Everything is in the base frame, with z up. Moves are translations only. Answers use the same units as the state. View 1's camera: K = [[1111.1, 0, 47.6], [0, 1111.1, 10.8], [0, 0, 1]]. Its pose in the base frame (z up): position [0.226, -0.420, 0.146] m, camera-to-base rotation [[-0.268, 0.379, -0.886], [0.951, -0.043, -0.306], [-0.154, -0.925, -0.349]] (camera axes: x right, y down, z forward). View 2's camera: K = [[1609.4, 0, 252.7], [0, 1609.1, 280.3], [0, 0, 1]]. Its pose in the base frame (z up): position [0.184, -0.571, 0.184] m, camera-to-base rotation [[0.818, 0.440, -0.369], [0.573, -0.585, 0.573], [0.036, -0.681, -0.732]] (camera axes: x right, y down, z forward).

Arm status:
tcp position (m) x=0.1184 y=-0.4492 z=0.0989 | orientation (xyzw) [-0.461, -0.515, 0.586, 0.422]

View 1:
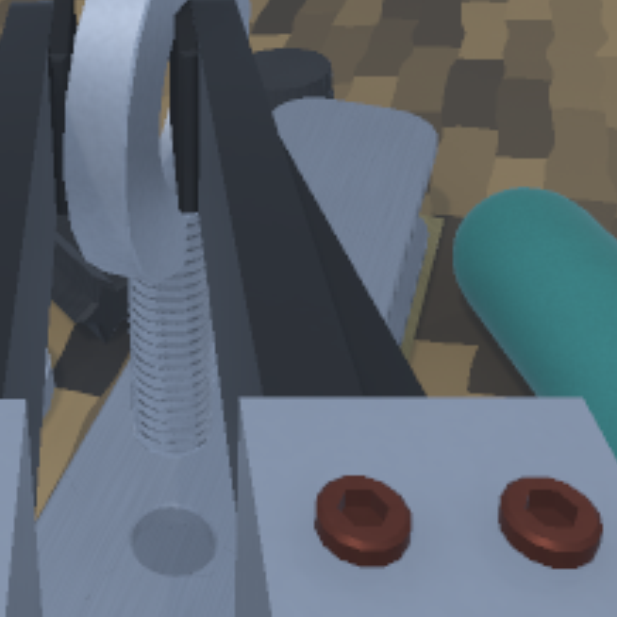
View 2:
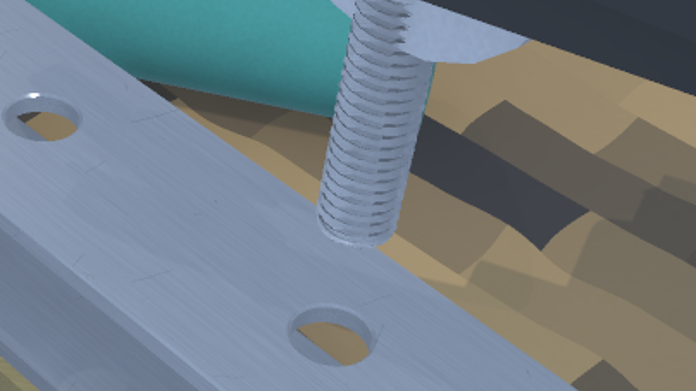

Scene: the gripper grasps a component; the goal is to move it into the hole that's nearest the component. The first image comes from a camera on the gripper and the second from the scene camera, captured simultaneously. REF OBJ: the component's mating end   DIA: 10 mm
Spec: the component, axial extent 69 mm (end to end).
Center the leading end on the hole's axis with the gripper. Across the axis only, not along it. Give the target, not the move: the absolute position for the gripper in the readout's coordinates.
x=0.1184 y=-0.4492 z=0.0989
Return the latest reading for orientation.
[-0.461, -0.515, 0.586, 0.422]
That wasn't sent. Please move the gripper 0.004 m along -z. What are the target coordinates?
x=0.1184 y=-0.4492 z=0.0949
